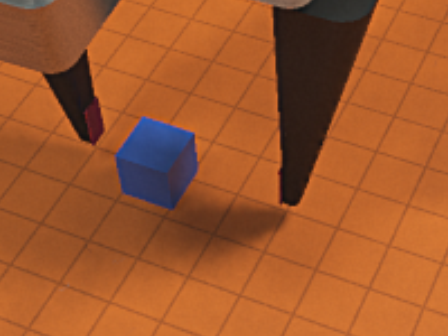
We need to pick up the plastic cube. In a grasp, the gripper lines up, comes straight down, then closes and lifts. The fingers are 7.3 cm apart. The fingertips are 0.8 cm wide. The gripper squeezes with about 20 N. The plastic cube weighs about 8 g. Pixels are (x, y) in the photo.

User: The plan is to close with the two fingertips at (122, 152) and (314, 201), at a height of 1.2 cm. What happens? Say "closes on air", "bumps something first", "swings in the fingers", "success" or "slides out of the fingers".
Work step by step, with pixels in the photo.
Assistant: Way in: clear.
The fingers overlap it by 0.9 cm from their tips.
Width at the pads: 2.0 cm
Once gripped, the pads press on it head-on.
Weight: about 8 g
Center of mass: (157, 163), 0.1 cm horizontally from the middle of where it's gripped
The pads can hold that.
Answer: success
